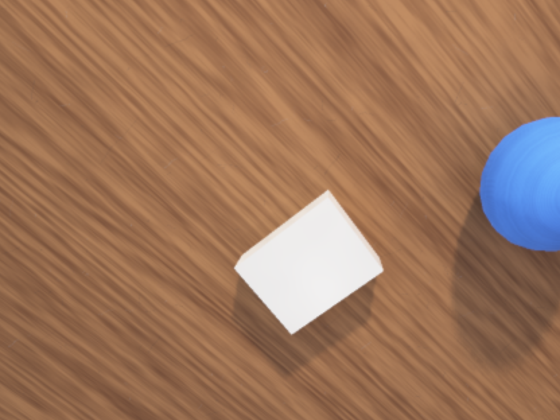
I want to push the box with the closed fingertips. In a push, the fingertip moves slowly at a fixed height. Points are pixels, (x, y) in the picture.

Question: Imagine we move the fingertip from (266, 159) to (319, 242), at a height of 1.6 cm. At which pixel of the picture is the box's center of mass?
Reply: (309, 262)

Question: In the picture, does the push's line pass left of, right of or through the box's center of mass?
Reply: Right of it

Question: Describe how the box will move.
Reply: It slides, and turns clockwise by about 25° (seen from above).
